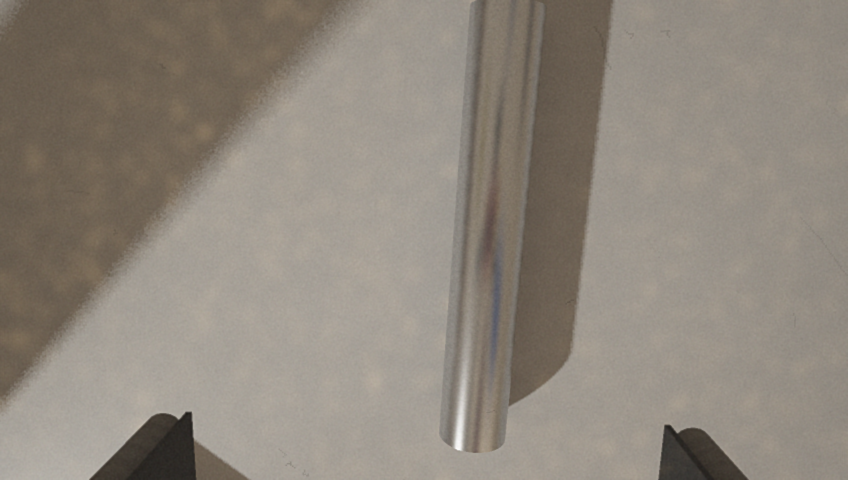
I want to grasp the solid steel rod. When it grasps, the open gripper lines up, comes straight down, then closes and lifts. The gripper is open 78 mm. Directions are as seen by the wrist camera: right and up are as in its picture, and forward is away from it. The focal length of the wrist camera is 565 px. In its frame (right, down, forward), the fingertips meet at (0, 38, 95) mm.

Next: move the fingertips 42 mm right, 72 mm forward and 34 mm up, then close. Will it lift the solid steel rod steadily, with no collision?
Yes

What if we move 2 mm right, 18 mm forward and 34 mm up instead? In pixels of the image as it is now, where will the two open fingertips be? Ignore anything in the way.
(243, 256) and (631, 265)
